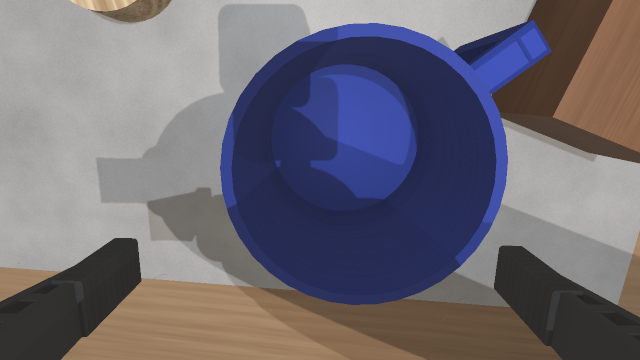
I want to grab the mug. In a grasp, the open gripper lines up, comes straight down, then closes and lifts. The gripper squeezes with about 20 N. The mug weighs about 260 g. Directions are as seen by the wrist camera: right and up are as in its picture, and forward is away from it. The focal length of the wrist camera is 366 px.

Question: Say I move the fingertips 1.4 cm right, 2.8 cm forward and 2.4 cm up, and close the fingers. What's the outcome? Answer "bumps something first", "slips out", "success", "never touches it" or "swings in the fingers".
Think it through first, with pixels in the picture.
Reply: Open fingertips: (212, 181) and (495, 187)
Their height above the table: 7.1 cm
Way in: clear.
The fingers overlap it by 2.5 cm from their tips.
Width at the pads: 8.6 cm
Once gripped, the pads press on it about 10° from head-on.
Weight: about 260 g
Center of mass: (360, 142), 1.3 cm horizontally from the middle of where it's gripped
The pads can hold that.
Answer: success

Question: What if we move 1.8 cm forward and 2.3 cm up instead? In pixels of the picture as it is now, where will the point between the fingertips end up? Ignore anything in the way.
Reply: (318, 185)

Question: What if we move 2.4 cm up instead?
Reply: (318, 182)

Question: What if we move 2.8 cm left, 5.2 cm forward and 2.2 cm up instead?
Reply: (256, 186)

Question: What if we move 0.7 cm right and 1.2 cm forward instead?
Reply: (340, 255)

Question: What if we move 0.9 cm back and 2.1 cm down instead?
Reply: (317, 348)

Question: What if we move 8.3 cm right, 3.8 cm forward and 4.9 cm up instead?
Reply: (522, 122)
